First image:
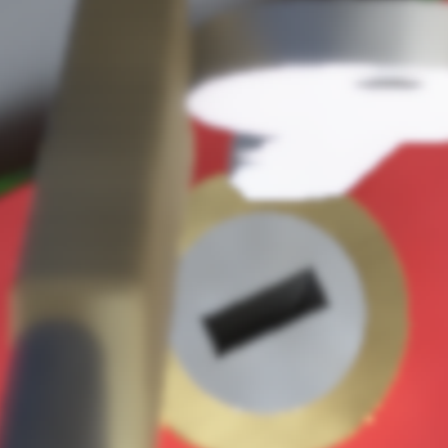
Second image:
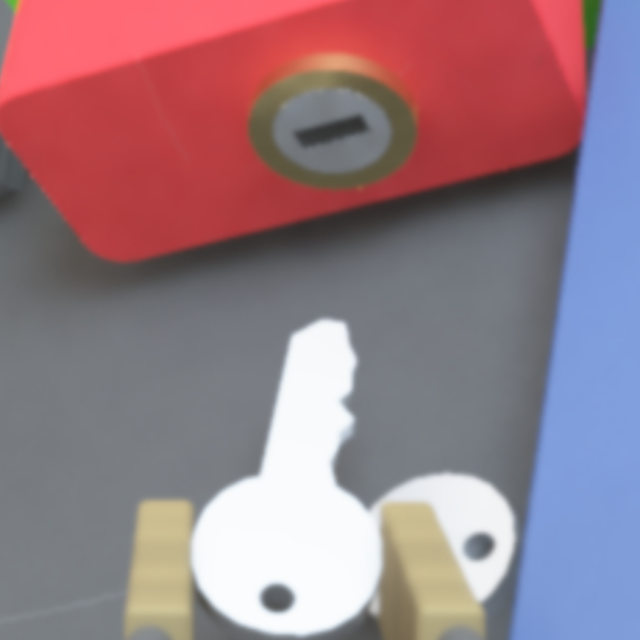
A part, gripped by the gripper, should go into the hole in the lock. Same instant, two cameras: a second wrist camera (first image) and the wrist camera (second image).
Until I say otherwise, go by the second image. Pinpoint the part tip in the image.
(333,329)
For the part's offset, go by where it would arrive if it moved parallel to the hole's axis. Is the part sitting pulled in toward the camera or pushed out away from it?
Pushed out away from the camera, 3.4 mm.
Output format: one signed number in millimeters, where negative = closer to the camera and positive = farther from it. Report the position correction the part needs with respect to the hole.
-3.4
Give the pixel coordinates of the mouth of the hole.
(331,131)
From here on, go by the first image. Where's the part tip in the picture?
(267,177)
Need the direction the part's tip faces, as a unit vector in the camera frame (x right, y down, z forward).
[-0.20, 0.34, 0.92]
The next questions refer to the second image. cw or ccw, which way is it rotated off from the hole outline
cw
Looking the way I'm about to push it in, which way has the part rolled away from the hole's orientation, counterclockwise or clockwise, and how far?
Clockwise, 25.9°.
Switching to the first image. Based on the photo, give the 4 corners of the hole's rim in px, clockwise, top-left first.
(197,317), (312,264), (332,306), (217,360)
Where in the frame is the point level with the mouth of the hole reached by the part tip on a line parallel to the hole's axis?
(242,264)
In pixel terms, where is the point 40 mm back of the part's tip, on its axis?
(397,41)
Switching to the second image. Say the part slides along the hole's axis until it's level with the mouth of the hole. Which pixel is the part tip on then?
(344,151)
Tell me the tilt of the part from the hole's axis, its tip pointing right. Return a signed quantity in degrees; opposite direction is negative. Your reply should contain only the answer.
5.9
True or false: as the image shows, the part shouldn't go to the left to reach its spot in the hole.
False
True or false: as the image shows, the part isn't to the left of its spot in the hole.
True
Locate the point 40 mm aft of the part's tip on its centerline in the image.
(273,625)
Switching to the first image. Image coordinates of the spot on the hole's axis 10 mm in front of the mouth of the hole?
(274,285)
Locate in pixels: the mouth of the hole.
(265,312)
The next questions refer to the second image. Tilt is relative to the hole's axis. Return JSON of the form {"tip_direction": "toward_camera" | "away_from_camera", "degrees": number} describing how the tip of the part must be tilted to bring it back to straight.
{"tip_direction": "toward_camera", "degrees": 2.9}
